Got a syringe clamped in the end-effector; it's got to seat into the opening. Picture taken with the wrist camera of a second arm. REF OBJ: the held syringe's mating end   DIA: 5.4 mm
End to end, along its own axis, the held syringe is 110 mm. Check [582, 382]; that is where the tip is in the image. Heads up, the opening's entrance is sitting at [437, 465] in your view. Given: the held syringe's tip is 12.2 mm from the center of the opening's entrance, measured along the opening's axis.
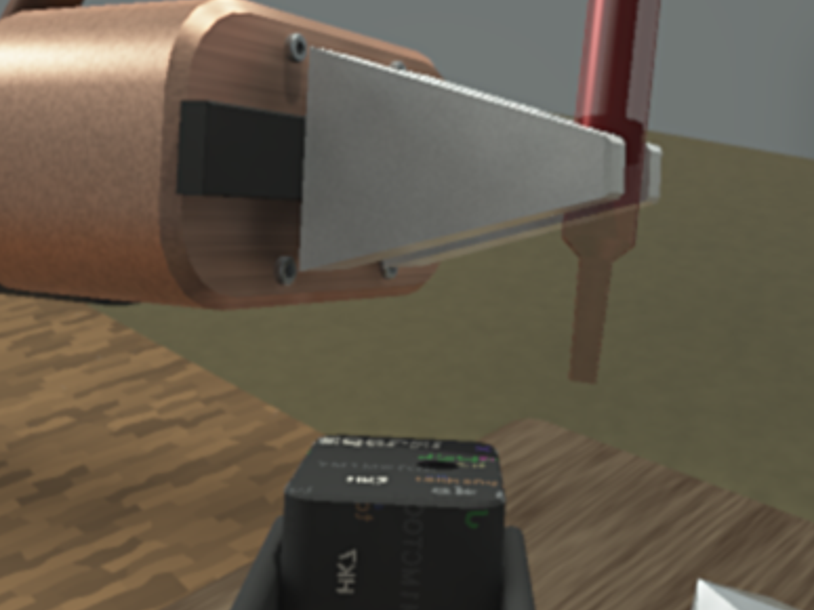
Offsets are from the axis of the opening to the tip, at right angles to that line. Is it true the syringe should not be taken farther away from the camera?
Yes
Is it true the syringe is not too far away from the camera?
No
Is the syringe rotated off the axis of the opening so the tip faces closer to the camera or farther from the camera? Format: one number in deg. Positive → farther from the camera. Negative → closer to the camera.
-8
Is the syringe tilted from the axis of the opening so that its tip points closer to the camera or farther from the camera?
closer
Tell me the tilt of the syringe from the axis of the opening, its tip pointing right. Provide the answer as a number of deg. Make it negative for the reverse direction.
-5
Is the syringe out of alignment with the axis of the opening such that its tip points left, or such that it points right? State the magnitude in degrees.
left, 5°
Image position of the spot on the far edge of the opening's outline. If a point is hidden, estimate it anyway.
[439, 460]
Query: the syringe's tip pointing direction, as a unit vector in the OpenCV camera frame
[-0.13, 0.98, -0.16]
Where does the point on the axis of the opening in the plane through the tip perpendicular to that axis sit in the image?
[441, 384]
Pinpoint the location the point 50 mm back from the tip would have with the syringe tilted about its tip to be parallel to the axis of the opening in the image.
[594, 67]
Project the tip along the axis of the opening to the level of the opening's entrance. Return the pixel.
[579, 459]
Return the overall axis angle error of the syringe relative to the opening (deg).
9°
